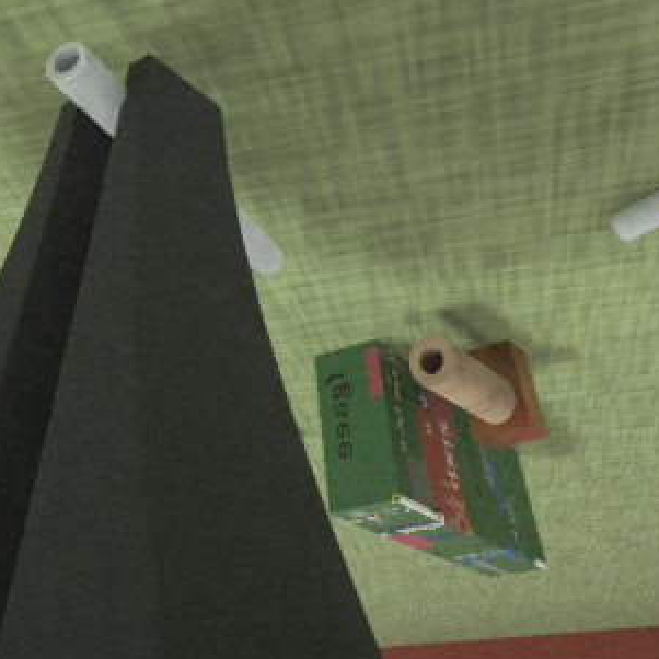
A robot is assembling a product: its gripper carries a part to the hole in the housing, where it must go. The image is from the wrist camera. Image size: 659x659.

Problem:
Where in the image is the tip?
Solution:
[268, 259]

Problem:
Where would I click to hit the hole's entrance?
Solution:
[431, 360]

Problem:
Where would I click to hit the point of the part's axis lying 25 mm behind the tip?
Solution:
[222, 213]

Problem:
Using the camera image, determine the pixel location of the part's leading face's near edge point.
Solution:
[280, 267]

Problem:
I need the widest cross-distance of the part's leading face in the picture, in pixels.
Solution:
32 px

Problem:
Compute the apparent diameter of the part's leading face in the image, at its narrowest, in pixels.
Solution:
28 px

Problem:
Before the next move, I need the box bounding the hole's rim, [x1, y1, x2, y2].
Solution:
[419, 346, 443, 374]

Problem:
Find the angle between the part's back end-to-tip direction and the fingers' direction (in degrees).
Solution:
84.1°

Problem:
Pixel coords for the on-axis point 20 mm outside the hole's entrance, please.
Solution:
[393, 337]

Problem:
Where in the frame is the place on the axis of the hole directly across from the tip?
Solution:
[268, 259]

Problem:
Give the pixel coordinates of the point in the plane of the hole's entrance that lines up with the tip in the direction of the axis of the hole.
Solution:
[431, 360]

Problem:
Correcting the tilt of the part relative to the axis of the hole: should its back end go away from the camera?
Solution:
yes

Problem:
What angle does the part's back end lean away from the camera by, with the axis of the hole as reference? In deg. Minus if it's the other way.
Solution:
-15.5

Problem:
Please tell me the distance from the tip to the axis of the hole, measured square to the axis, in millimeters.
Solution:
0.2 mm
